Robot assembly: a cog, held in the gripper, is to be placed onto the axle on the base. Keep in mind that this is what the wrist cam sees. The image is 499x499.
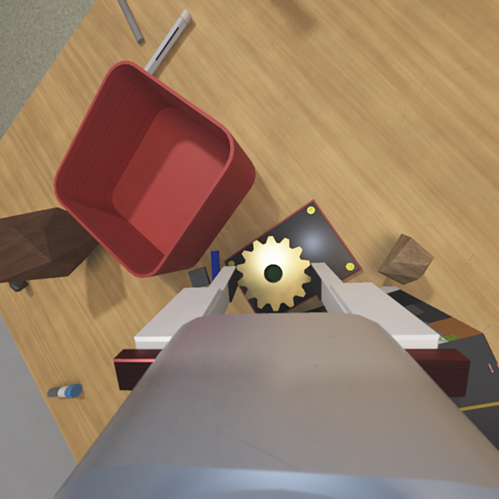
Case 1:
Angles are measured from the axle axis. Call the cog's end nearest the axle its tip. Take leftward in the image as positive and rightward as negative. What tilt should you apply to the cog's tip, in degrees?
-10°
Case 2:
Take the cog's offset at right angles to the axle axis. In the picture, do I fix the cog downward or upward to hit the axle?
Fix it downward in the picture.
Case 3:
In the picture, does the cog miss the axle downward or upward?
It misses upward in the picture.
